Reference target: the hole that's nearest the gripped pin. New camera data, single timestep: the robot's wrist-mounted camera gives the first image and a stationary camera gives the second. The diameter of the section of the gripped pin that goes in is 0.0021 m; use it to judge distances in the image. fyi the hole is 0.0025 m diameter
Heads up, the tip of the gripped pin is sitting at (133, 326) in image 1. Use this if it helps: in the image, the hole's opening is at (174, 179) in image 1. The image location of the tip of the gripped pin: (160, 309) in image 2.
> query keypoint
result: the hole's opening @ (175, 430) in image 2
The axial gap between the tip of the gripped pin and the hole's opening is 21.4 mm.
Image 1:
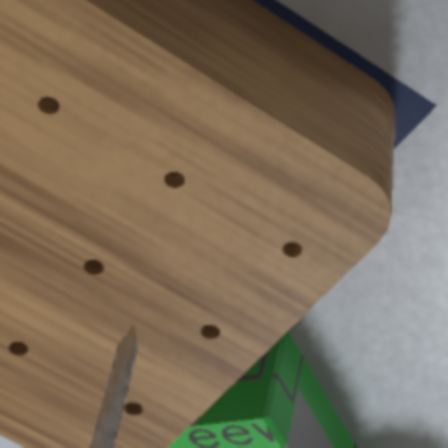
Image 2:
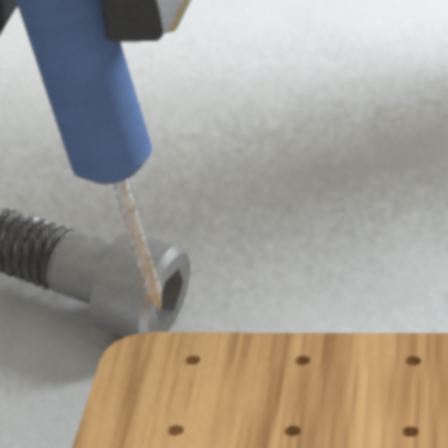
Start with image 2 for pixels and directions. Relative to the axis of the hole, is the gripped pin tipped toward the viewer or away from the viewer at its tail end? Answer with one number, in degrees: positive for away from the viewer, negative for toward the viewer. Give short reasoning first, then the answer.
If it were straight, the gripped pin would be seen about 56° from end-on
It's seen about 56° from end-on
Its tail end leans 56 - 56 = 0°
So: 0
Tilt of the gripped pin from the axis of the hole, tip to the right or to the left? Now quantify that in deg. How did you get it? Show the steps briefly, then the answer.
Tip at (160, 309)
30 mm back along its center line: (103, 129)
If it were straight, that would be at (139, 121)
The difference has a component of 37.0 px to the left
At about 7.66 px/mm, that's 37.0 / 7.66 = 4.8 mm
Its tail end leans asin(4.8 / 30) = 9° that way, so its tip points to the right
So: right, 9 degrees
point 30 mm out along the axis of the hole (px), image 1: (112, 403)
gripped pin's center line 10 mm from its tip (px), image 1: (113, 401)
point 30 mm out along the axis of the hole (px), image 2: (157, 257)
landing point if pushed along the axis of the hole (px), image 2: (173, 431)
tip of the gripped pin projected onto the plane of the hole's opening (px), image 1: (174, 177)
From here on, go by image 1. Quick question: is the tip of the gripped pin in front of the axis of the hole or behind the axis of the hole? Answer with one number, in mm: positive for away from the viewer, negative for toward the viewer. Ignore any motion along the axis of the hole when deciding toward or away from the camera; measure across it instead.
-0.4
